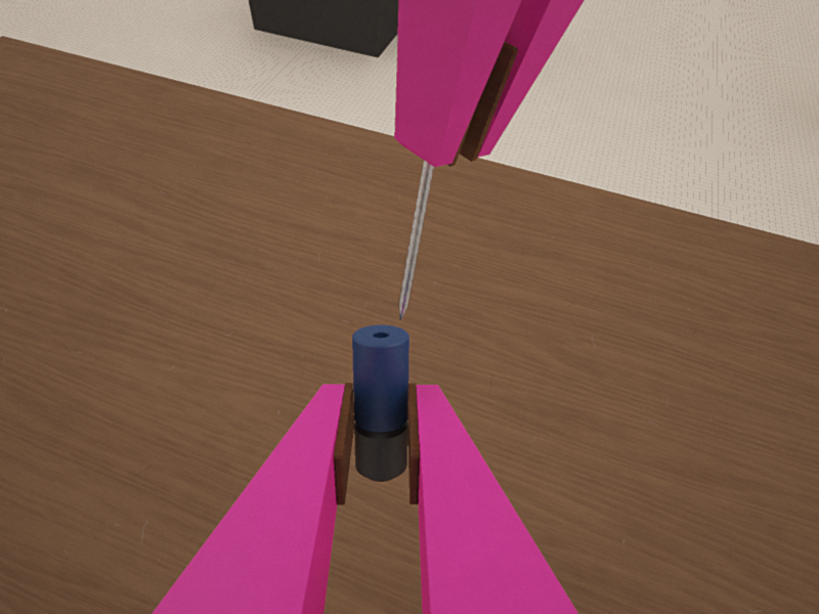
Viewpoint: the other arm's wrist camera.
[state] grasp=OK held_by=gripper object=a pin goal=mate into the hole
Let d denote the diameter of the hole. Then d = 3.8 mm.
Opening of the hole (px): [380, 334]
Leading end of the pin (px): [400, 319]
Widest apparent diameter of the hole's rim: 16 px
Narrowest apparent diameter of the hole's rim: 6 px
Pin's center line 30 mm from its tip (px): [422, 196]
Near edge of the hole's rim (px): [380, 337]
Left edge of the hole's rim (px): [372, 334]
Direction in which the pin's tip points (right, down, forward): [-0.18, 0.97, 0.14]
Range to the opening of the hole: 11.9 cm
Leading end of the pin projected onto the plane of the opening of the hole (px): [400, 327]
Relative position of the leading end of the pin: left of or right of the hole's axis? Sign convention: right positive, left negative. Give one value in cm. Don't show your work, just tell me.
0.48
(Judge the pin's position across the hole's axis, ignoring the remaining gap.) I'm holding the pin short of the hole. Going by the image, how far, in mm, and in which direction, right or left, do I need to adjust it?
4.8 mm, left
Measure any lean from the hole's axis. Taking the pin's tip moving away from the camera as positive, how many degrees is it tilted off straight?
-10°
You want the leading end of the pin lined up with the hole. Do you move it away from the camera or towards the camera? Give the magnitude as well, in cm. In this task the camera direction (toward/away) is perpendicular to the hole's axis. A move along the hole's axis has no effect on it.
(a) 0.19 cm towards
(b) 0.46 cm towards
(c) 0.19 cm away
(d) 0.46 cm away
b
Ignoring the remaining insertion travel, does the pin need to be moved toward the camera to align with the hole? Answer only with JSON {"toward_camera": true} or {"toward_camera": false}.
{"toward_camera": true}
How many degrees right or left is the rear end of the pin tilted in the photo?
10° right.
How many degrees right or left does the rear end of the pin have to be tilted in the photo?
10° left.
